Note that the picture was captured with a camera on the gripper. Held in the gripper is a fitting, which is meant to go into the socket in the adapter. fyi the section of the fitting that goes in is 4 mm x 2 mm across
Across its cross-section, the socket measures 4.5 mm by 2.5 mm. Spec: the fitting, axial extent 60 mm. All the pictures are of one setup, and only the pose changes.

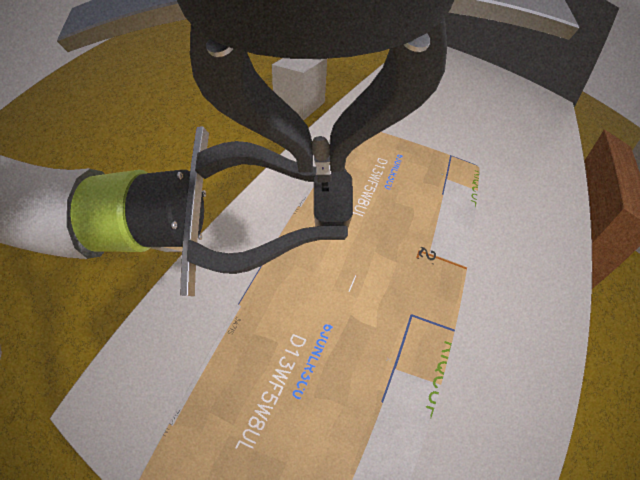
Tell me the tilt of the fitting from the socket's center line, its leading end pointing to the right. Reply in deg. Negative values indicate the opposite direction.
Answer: 2

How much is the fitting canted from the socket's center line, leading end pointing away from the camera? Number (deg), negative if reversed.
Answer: 0

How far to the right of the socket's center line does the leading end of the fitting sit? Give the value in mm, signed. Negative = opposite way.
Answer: 0
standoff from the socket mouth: 4 mm

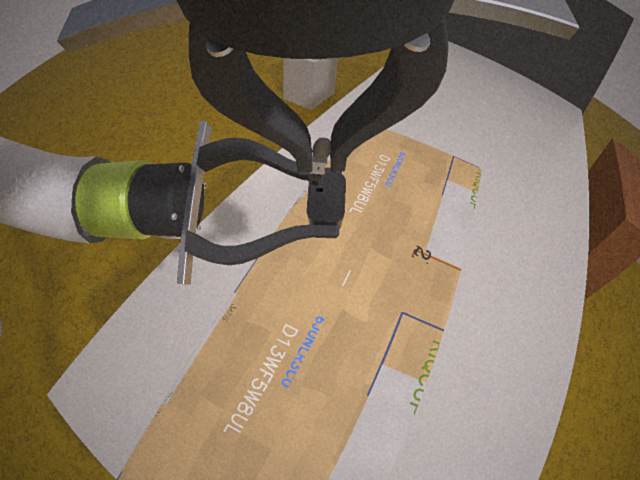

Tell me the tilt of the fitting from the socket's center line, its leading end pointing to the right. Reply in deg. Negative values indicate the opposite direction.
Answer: -5

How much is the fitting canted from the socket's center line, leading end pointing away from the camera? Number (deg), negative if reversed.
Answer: 0

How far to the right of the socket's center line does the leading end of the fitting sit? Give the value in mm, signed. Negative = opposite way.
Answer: -3
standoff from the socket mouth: 12 mm

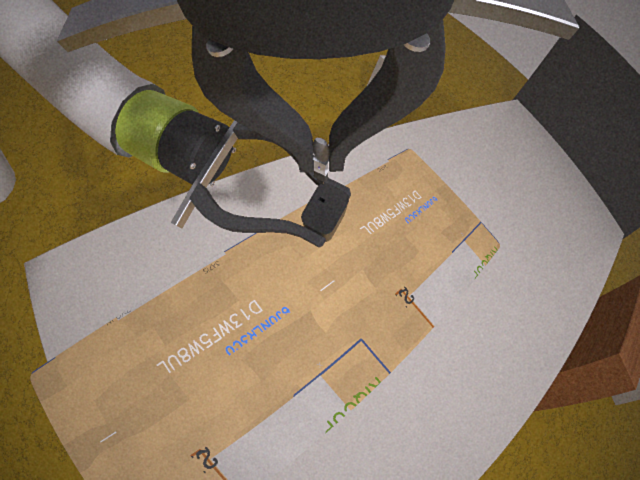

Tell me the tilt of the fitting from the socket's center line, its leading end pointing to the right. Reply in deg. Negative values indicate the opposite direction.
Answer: 0

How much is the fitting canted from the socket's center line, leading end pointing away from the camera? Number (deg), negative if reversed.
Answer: 1

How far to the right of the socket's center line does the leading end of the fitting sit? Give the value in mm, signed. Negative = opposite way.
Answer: 0

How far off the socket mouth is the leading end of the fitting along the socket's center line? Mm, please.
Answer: Unclear from nearly end-on: about 22 to 45 mm. A side view would settle it.
